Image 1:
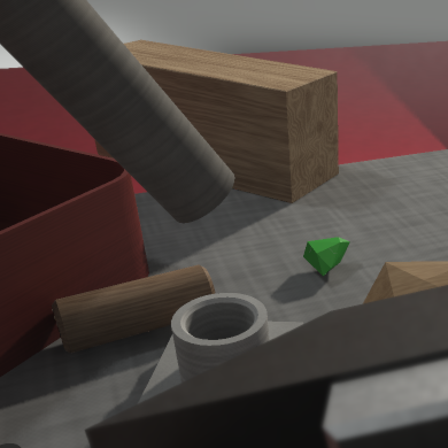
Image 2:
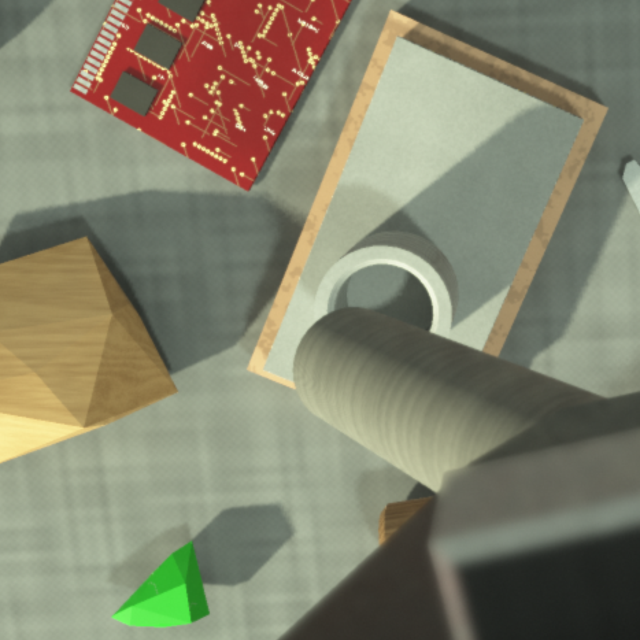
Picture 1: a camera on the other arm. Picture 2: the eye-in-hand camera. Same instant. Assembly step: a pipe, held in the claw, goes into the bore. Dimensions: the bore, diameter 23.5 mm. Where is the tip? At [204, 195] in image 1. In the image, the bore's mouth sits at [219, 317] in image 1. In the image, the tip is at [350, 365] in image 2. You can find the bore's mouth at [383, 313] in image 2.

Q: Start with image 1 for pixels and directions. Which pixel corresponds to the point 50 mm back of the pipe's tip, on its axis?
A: [81, 62]
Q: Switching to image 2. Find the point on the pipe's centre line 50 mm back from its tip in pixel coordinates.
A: [475, 428]
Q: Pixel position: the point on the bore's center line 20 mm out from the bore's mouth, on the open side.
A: [370, 333]
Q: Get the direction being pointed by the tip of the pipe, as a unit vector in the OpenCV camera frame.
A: [-0.56, -0.14, 0.82]
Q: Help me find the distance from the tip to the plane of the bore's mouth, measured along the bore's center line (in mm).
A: 46.3 mm
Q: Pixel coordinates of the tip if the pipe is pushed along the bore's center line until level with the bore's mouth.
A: [383, 313]
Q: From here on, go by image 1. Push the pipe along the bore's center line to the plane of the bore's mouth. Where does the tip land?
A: [219, 317]
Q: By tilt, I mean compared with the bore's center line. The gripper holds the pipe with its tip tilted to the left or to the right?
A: The tip is tilted to the right.
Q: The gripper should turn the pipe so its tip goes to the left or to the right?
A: So the tip goes to the left.
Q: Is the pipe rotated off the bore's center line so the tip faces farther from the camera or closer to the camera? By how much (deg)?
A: Farther, 6 degrees
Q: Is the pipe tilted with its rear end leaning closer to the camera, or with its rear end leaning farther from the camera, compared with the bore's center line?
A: Closer
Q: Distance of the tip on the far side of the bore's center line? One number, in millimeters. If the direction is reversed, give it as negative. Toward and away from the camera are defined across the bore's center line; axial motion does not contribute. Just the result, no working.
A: -0.1
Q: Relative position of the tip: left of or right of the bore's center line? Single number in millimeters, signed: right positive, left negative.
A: 0.0
